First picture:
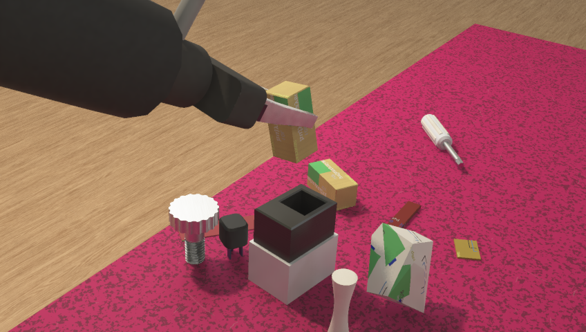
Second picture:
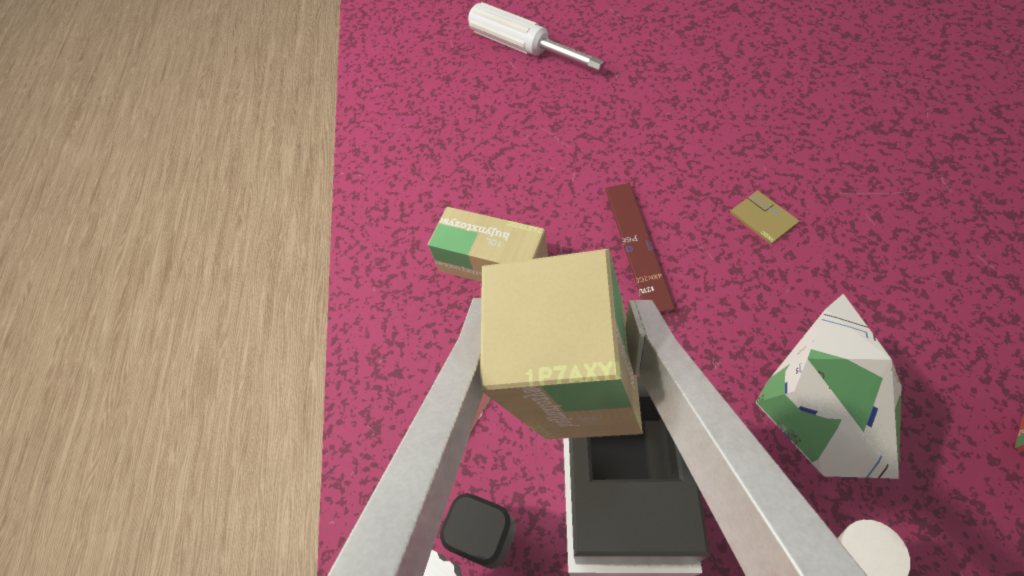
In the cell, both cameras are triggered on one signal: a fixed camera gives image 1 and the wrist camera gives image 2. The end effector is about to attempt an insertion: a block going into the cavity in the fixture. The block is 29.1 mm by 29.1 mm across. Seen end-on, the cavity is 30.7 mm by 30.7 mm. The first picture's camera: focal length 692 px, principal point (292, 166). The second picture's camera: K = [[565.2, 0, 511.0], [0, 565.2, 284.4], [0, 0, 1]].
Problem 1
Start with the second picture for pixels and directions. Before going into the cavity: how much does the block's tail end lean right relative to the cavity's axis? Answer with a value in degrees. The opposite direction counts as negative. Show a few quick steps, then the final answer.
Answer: Leading end at (590, 389)
50 mm back along its center line: (558, 337)
If it were straight, that would be at (590, 316)
The difference has a component of 29.0 px left
At about 4.28 px/mm, that's 29.0 / 4.28 = 6.8 mm
Its tail end leans asin(6.8 / 50) = 8° that way, so its leading end points right
Final answer: -8

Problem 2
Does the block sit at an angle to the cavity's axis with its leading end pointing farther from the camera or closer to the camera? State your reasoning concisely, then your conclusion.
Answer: Leading end at (590, 389)
50 mm back along its center line: (558, 337)
If it were straight, that would be at (590, 316)
The difference has a component of 23.4 px closer to the camera
At about 3.86 px/mm, that's 23.4 / 3.86 = 6.1 mm
Its tail end leans asin(6.1 / 50) = 7° that way, so its leading end points farther from the camera
Final answer: Farther

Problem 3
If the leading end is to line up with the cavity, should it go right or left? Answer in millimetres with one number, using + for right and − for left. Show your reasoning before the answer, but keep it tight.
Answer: Leading end at (590, 389), cavity at (631, 435)
Gap along the axis ≈ 43.4 mm
Pushed straight in, it lands at (589, 428)
Its miss has a component of 42.6 px left
Scale that way ≈ 2.73 px/mm
Offset = 42.6 / 2.73 = 15.6 mm
Final answer: 15.6
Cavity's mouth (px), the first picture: (303, 201)
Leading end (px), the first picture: (295, 153)
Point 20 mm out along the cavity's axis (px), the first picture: (304, 183)
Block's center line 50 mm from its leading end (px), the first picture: (288, 103)
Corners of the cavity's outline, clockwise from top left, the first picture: (279, 201), (301, 189), (326, 201), (304, 214)
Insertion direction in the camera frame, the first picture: [-0.05, 0.86, 0.50]
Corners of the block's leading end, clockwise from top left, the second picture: (545, 351), (630, 343), (639, 431), (548, 437)
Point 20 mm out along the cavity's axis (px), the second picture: (635, 419)
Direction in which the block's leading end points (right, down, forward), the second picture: [0.27, 0.40, 0.87]
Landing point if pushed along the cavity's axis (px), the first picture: (293, 193)

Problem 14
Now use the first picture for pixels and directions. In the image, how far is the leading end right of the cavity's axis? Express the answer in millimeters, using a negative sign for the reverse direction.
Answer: -9.8

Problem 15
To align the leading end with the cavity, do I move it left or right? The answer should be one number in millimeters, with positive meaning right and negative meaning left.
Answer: 9.8
